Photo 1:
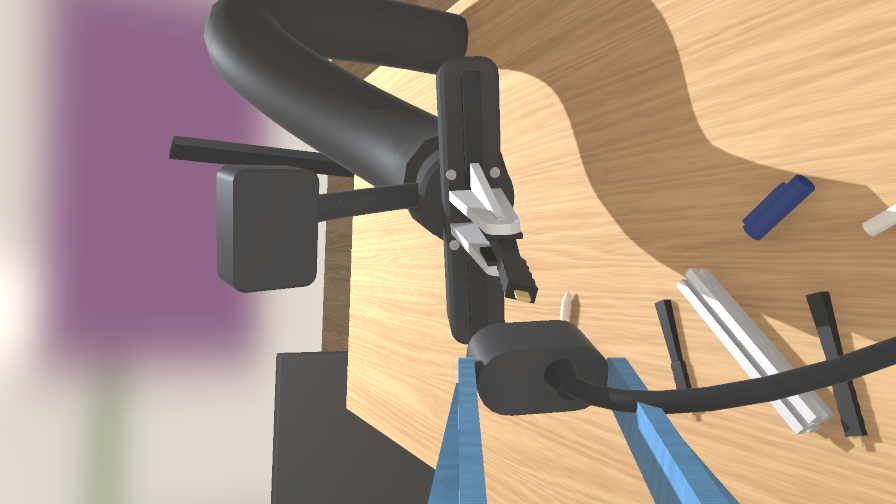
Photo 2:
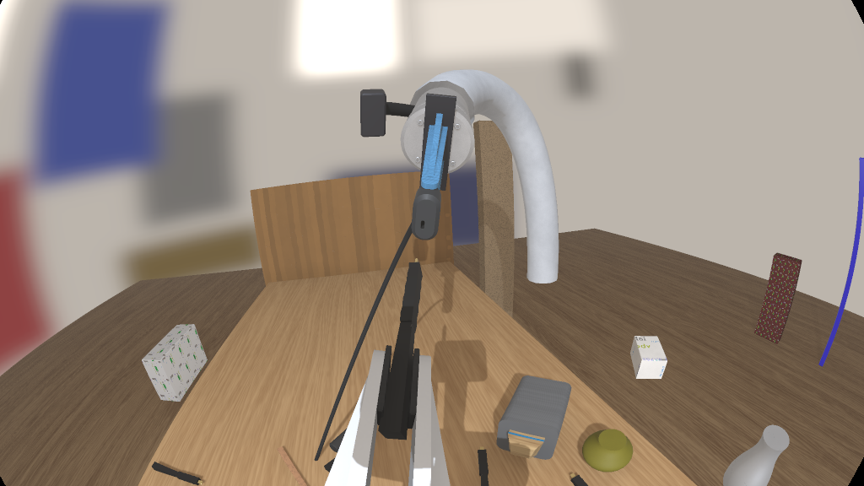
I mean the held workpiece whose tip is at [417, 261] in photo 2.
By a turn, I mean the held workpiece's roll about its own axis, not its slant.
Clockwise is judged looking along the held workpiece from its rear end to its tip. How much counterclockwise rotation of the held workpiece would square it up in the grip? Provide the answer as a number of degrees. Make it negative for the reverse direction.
-14.8
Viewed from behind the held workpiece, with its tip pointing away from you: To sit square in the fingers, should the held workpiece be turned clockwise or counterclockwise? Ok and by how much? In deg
Clockwise, 14.8°
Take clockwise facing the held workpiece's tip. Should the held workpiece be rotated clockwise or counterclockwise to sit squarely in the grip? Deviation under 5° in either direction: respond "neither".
Counterclockwise
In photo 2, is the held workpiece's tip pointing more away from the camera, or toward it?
Away
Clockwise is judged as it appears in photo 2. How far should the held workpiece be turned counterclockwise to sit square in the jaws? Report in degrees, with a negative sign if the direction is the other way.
-14.8
